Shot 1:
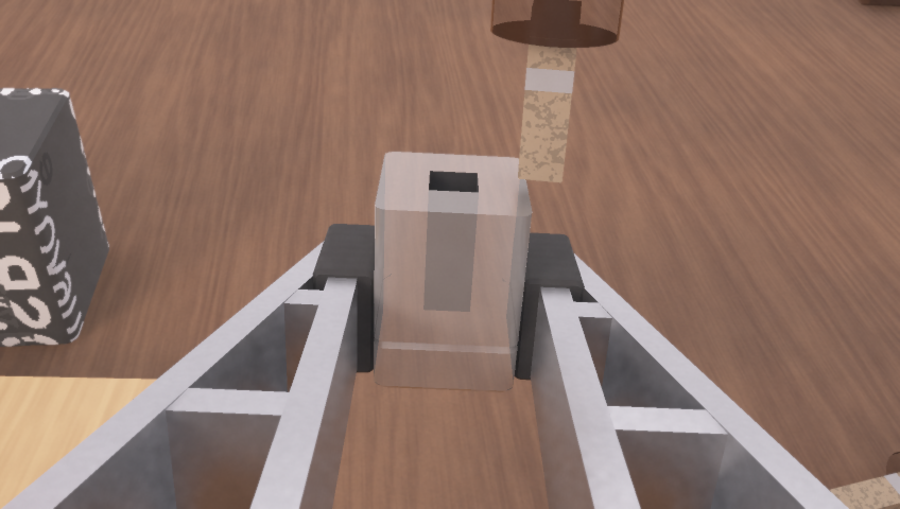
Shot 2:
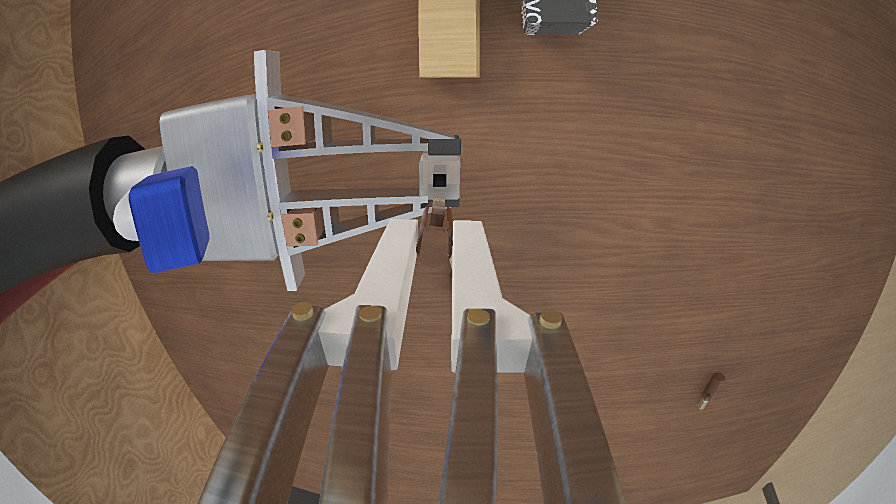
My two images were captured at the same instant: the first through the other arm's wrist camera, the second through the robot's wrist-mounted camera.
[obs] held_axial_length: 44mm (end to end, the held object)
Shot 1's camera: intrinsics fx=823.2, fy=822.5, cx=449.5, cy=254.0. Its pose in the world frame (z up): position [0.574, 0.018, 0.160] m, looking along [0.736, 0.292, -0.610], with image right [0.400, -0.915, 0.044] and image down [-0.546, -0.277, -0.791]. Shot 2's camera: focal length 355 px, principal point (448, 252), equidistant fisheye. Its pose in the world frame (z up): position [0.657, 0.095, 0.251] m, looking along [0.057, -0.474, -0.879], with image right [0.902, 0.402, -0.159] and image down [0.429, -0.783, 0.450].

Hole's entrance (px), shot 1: (453, 181)
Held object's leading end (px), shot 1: (540, 172)
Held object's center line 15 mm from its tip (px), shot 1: (553, 42)
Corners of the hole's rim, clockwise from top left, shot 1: (429, 170), (477, 173), (478, 192), (428, 190)
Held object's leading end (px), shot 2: (438, 203)
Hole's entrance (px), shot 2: (439, 180)
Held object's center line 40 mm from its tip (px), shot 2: (434, 244)
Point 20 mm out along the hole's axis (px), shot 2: (438, 195)
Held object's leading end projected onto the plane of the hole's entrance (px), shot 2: (438, 202)
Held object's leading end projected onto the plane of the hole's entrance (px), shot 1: (539, 186)

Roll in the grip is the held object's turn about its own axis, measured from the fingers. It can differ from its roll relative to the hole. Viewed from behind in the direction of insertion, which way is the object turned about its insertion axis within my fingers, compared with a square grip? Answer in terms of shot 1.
Clockwise

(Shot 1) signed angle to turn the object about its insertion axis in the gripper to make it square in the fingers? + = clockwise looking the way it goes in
-8°

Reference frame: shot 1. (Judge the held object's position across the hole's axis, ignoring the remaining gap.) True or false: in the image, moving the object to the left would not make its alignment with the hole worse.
True

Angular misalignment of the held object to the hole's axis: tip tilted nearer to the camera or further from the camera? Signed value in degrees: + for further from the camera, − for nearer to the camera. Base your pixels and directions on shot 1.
1

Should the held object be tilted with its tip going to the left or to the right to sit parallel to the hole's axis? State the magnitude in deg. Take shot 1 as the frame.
Left, 1°

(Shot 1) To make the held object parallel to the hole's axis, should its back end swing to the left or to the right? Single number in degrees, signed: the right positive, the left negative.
1

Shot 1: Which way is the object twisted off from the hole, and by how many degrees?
Clockwise, 8°

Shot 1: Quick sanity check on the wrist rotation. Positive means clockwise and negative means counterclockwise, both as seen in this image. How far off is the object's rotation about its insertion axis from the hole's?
8°
